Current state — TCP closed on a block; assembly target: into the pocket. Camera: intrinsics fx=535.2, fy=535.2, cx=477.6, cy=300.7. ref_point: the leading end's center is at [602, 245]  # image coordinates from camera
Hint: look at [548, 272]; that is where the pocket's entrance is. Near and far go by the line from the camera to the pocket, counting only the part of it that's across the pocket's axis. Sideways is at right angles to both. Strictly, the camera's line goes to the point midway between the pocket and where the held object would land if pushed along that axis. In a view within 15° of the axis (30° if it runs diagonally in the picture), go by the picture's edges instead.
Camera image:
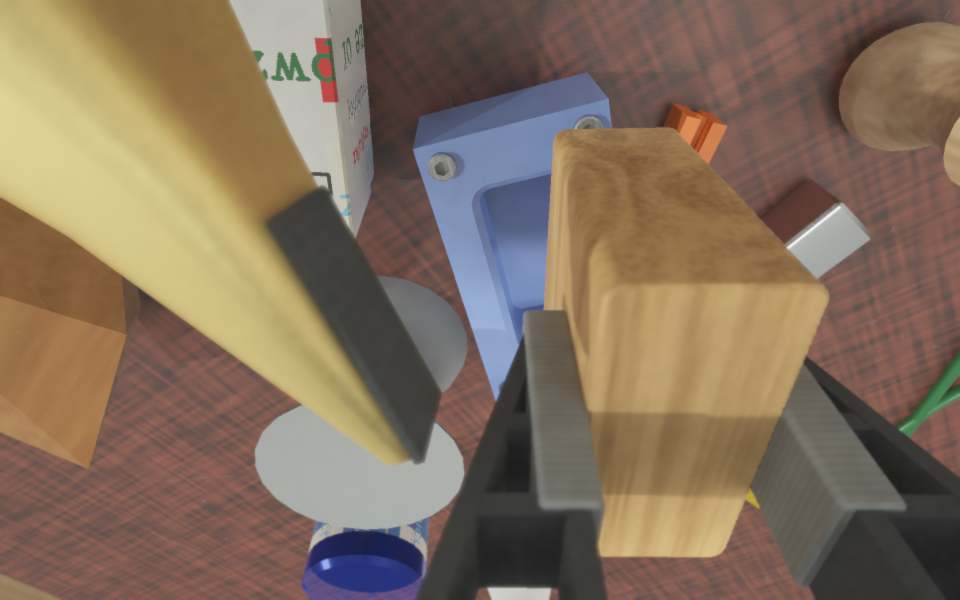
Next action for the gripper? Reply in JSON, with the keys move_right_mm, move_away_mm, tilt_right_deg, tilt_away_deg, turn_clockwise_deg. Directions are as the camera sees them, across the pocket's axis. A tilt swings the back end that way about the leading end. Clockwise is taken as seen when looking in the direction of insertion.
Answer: {"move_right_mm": -14.1, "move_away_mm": 15.9, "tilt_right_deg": 2, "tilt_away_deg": 2, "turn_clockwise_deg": -13}
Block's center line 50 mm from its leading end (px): [663, 416]
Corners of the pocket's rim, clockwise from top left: [476, 195], [584, 169], [608, 336], [520, 354]
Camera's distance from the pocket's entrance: 14.6 cm
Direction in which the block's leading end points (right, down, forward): [0.02, -0.56, 0.83]
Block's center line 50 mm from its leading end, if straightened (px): [677, 422]
